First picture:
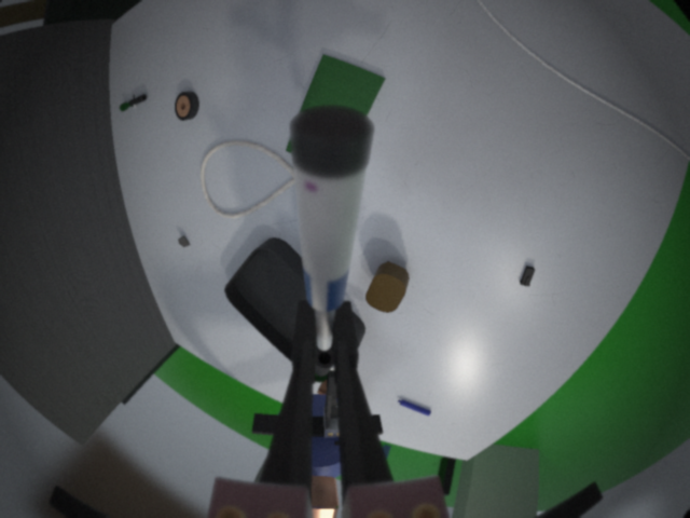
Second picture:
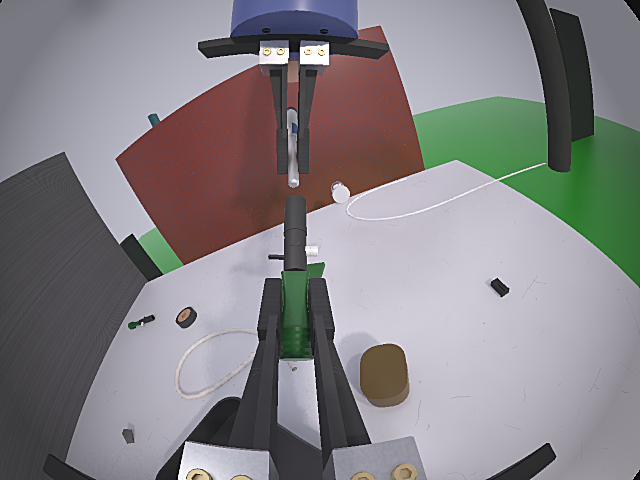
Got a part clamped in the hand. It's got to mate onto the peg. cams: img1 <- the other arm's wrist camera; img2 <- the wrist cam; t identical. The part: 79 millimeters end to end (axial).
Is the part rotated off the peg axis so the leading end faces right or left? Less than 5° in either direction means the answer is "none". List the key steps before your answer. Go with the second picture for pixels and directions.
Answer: Leading end at (295, 201)
50 mm back along its center line: (295, 290)
If it were straight, that would be at (300, 288)
The difference has a component of 5.9 px left
At about 2.37 px/mm, that's 5.9 / 2.37 = 2.5 mm
Its tail end leans asin(2.5 / 50) = 3° that way, so its leading end points right
Answer: none
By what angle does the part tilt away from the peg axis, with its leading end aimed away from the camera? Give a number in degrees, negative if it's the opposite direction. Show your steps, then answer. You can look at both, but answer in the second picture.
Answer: If it were straight, the part would be seen about 46° from end-on
It's seen about 48° from end-on
Its tail end leans 48 - 46 = 2° away from the camera, so its leading end points towards the camera
Answer: -2
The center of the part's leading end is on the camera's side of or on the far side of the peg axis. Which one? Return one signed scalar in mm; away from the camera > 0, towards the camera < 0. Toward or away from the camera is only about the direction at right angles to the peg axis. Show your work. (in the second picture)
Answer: The second picture: leading end at (295, 201), peg at (293, 184)
The first picture: leading end at (324, 358), peg at (324, 344)
Let g be the gap along the axis, d the offset away from the second picture's camera, and s the offset to the right in the second picture
s ≈ 0.5 mm
In the second picture it looks 9.1 mm out along the axis: 0.66 g + 0.75 d = 9.1
In the first picture it looks 7.2 mm out along the axis: 0.26 g - 0.97 d + 0.03 s = 7.2
Solving: g = 17.0 mm, d = -2.8 mm
Answer: -2.8
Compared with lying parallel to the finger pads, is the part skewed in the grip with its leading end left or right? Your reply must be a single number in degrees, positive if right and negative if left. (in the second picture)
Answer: 0
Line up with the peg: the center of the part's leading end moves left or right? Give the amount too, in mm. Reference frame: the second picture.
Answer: 0.5 mm left
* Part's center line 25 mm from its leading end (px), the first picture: (322, 364)
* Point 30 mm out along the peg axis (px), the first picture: (323, 358)
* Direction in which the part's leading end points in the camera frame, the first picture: [0.10, -0.49, -0.87]
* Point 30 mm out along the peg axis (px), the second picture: (295, 224)
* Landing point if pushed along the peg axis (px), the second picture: (294, 181)
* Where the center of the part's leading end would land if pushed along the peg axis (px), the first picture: (325, 350)
